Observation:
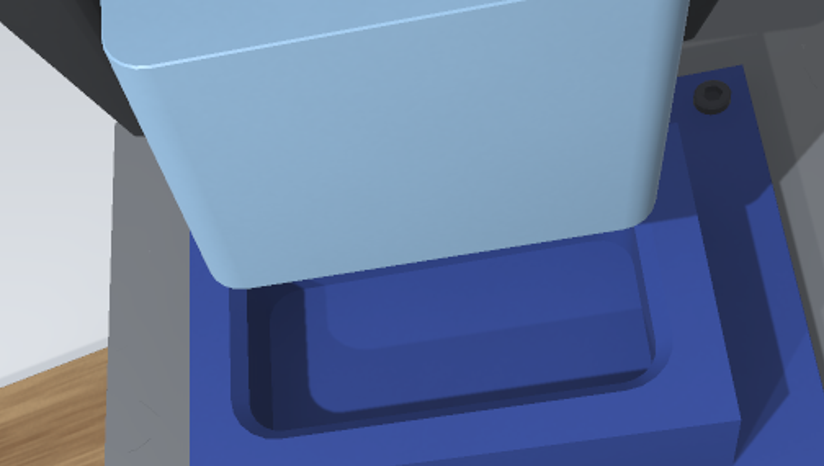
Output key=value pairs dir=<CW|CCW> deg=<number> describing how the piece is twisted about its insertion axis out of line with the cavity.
dir=CCW deg=2
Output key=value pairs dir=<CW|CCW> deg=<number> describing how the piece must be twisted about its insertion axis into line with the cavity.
dir=CW deg=2
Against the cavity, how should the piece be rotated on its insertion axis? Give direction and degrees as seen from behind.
Clockwise 2°
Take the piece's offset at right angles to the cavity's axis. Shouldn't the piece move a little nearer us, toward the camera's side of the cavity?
Yes
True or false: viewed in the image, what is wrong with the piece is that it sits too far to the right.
True
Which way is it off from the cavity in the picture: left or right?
Right
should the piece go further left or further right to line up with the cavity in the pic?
further left
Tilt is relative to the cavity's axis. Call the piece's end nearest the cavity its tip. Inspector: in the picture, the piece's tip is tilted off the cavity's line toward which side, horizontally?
Left
